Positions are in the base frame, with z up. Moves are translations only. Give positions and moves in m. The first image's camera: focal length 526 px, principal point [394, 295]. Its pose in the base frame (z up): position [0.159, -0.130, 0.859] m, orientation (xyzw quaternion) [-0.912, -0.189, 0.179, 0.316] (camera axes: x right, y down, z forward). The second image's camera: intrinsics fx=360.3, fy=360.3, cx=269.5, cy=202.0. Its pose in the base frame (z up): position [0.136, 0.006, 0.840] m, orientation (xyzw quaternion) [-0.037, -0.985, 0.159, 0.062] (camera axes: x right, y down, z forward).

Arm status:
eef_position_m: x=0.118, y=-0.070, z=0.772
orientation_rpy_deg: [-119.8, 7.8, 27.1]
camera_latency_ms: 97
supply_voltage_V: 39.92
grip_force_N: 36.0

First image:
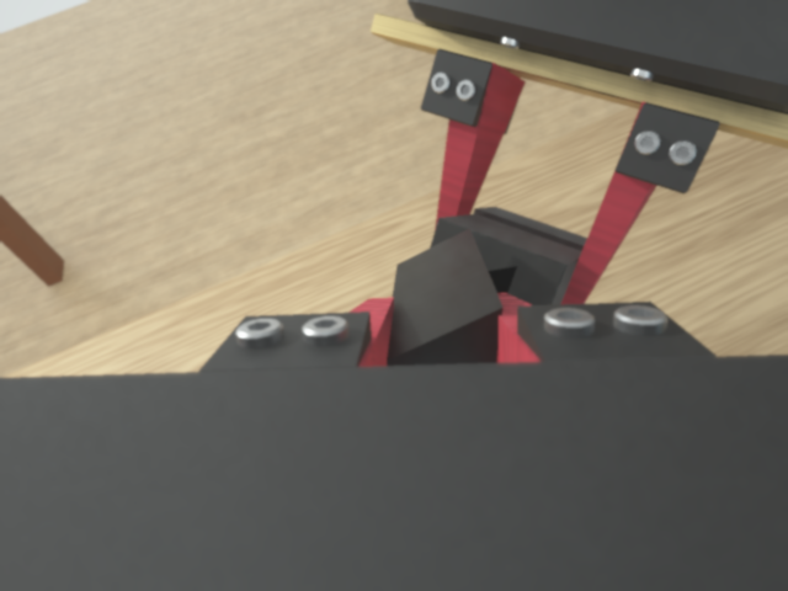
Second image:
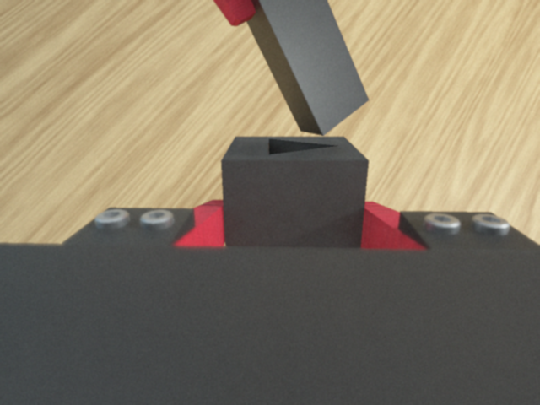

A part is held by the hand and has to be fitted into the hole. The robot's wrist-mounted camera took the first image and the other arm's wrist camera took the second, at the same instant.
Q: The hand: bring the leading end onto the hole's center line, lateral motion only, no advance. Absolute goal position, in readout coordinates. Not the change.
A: x=0.127, y=-0.075, z=0.766
